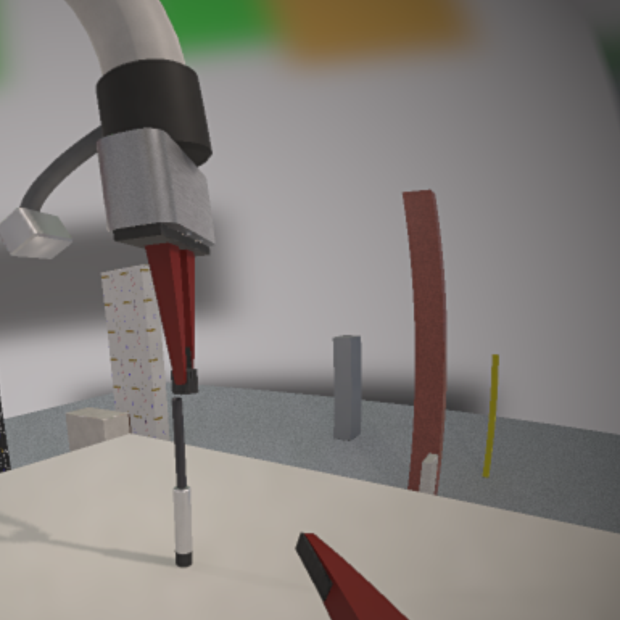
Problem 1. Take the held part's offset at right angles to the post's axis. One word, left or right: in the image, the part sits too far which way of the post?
right

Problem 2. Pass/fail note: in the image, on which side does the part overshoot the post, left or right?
Right

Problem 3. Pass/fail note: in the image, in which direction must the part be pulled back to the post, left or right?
Left
